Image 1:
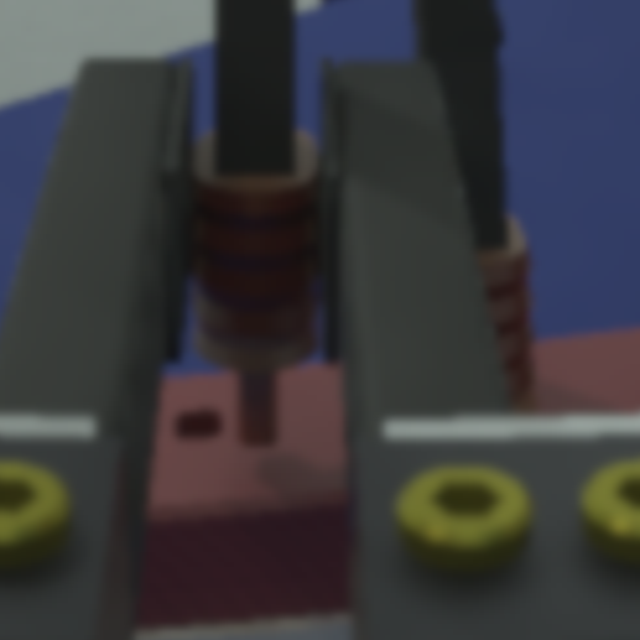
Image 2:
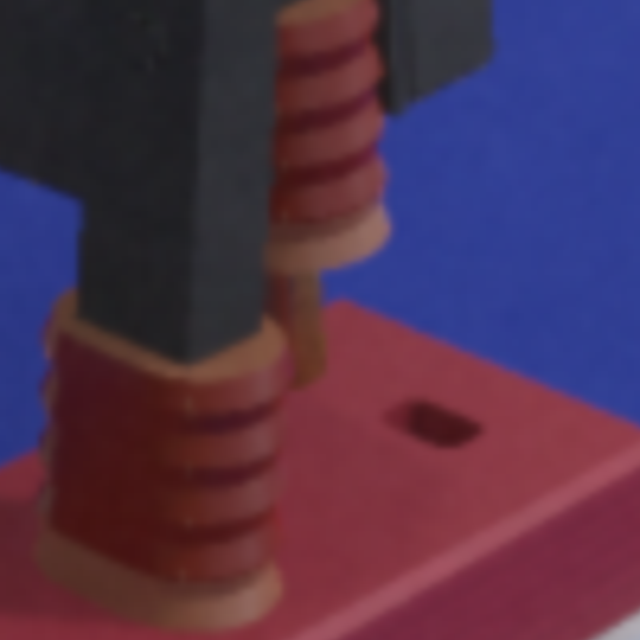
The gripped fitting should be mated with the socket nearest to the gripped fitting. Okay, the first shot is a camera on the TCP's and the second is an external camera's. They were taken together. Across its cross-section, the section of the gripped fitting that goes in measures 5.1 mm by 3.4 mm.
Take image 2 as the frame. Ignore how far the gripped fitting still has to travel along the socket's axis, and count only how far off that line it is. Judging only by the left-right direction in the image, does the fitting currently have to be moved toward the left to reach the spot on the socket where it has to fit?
No
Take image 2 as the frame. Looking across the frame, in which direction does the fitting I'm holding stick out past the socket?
To the left.
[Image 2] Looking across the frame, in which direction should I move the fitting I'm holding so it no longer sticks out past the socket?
To the right.
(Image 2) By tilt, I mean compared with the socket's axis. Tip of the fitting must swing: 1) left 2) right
1
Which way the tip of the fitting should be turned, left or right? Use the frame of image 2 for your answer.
It should be turned to the left.
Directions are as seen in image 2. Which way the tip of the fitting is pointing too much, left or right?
It points too much to the right.
